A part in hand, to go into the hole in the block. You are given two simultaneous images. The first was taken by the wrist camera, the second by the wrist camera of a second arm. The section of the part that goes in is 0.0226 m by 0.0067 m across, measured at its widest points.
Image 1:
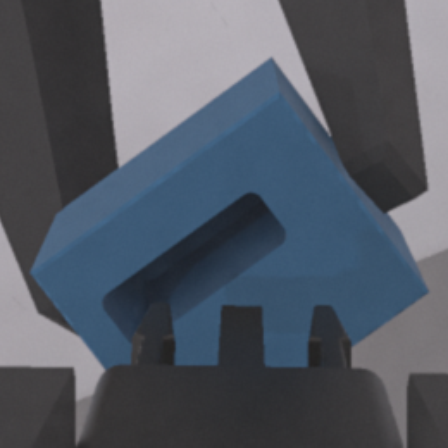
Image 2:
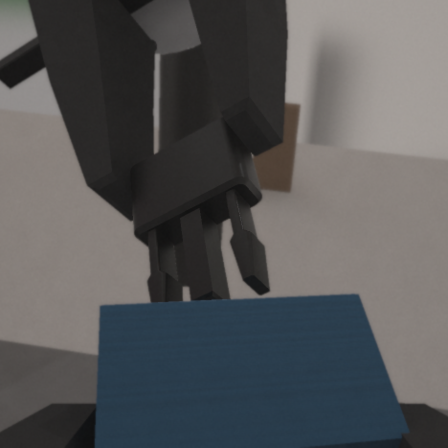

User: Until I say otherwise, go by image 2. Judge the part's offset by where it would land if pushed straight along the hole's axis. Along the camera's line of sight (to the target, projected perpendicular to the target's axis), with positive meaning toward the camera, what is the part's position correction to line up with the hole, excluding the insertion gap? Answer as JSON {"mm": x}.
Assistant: {"mm": 5.0}
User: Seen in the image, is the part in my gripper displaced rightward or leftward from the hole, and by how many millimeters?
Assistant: Leftward, 3.8 mm
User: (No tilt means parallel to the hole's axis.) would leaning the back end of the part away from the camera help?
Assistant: yes
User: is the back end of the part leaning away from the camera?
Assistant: no
